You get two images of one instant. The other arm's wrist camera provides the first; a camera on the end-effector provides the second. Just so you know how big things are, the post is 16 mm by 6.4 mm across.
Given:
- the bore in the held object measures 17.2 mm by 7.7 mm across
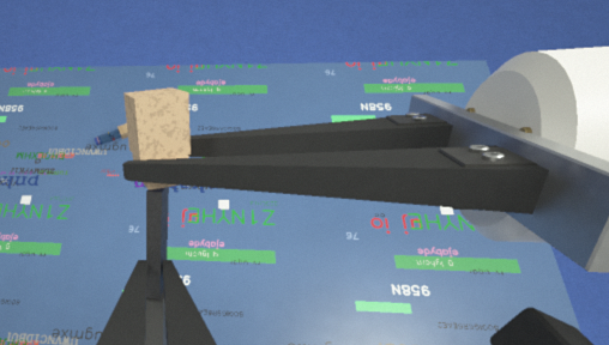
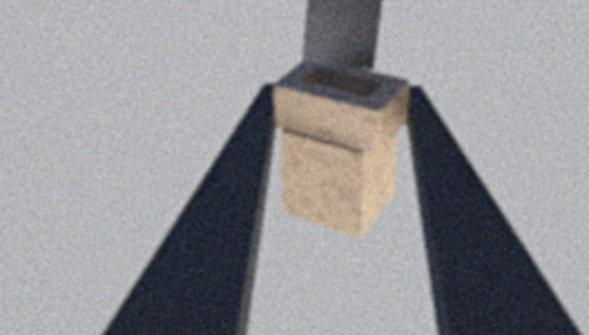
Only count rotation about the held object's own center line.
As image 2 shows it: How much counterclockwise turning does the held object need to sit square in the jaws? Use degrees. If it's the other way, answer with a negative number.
27
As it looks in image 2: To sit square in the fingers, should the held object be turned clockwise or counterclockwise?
Counterclockwise
